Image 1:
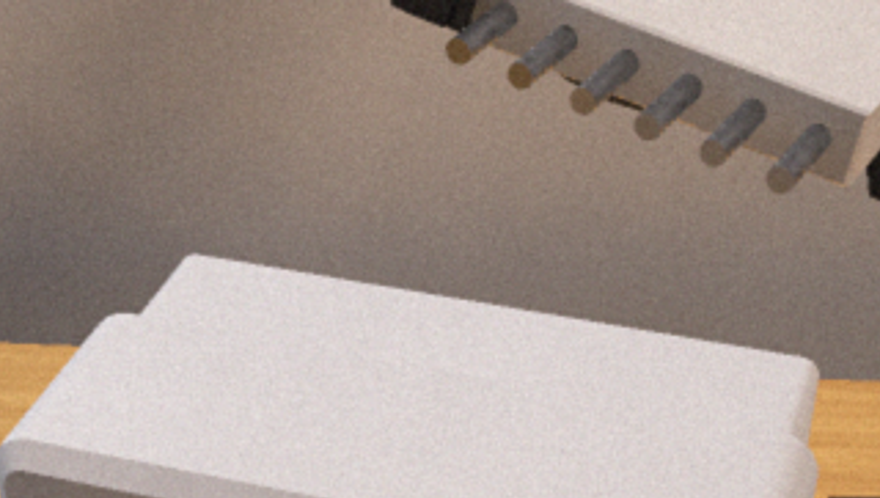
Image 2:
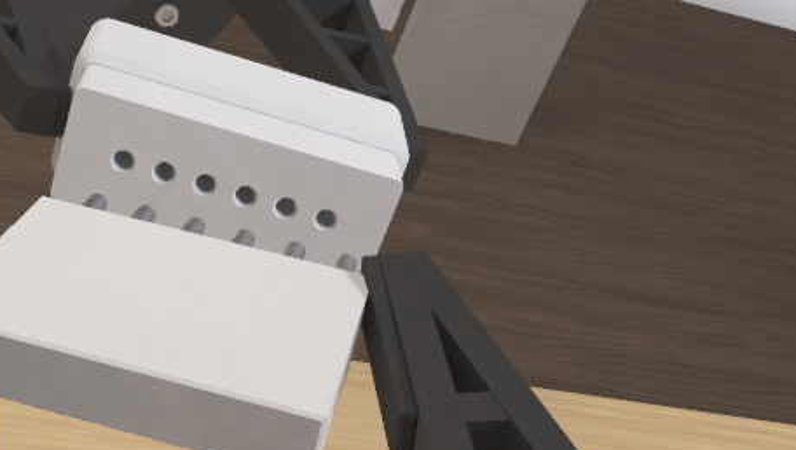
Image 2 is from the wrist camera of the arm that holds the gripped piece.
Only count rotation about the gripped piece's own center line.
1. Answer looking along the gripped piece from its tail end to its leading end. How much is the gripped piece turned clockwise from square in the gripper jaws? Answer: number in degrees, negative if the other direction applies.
10
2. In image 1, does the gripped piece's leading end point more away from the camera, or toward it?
toward
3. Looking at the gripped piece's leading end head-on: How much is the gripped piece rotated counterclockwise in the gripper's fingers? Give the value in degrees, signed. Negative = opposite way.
10
